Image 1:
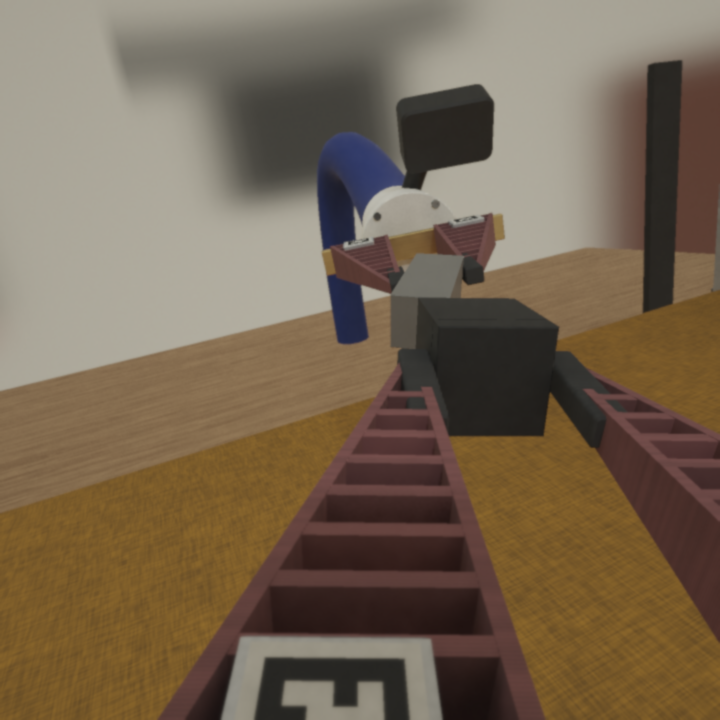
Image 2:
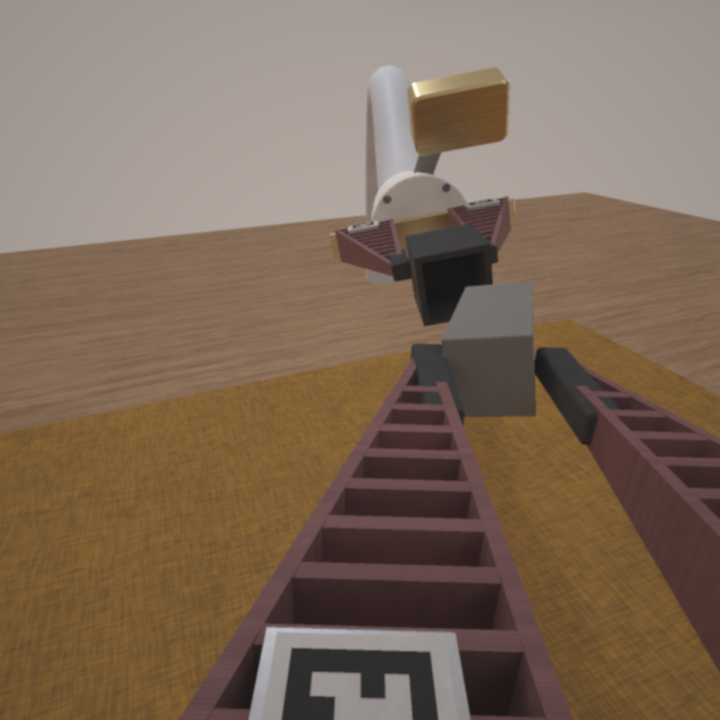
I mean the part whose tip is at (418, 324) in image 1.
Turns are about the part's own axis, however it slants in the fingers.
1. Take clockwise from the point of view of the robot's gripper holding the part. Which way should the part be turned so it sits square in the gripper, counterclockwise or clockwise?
Clockwise
